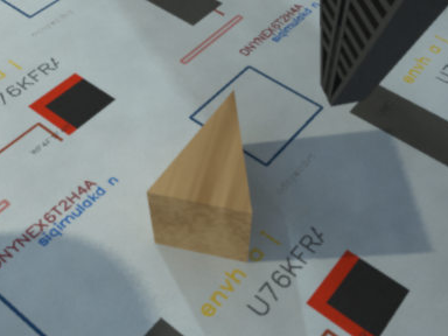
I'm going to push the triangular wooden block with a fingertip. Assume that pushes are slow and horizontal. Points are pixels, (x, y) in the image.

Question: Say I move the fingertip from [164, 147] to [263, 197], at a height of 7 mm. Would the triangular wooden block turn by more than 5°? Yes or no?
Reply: Yes
